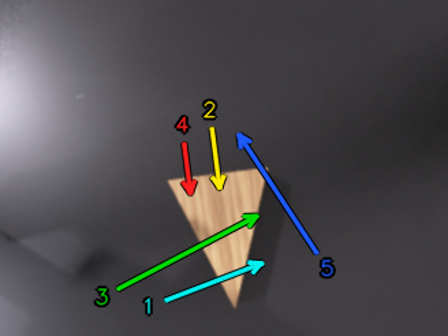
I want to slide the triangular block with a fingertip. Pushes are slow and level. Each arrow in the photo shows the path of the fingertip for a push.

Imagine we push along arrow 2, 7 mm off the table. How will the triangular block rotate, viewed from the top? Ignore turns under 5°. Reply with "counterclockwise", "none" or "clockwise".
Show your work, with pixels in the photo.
The push goes from (212, 128) to (219, 187).
In the photo, it goes mostly down.
The center of mass is at (224, 219).
The push's line passes through the center of mass.
Pushing down, through the center of mass, slides it with almost no turn.
Answer: none
